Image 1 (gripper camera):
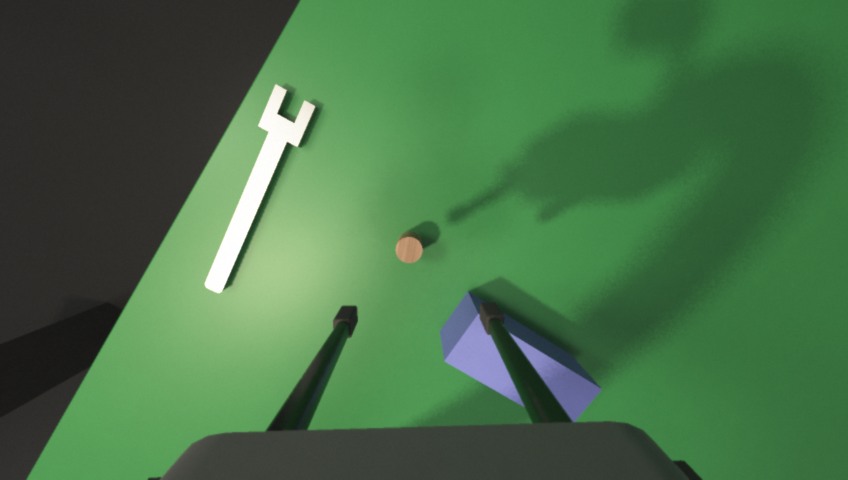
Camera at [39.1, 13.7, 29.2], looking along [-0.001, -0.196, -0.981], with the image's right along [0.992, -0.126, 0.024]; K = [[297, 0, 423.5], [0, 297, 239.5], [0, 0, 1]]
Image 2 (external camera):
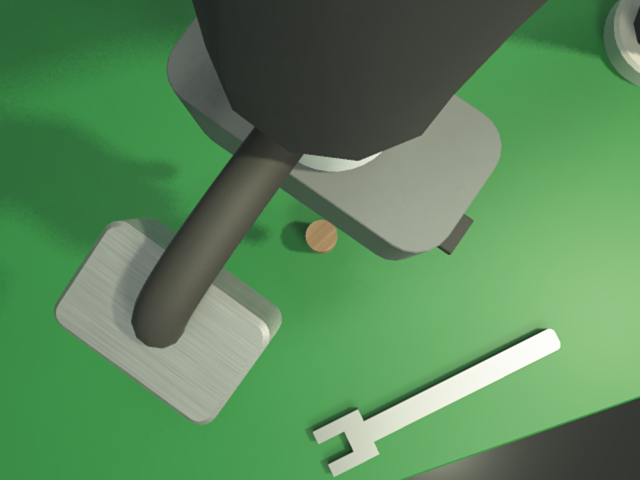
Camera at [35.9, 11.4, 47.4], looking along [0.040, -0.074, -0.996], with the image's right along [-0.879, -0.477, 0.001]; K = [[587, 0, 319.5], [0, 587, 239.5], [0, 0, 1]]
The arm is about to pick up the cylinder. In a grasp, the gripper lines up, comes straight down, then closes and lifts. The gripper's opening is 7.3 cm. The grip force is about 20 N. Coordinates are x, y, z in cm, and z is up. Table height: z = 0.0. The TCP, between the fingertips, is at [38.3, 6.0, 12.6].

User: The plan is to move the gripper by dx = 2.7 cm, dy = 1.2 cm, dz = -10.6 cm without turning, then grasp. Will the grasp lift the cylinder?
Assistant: No

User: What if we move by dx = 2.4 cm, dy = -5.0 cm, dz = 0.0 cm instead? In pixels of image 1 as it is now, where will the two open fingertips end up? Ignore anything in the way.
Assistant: [409, 382] and [524, 379]

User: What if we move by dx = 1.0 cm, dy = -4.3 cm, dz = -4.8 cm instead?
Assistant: [392, 335] and [484, 333]
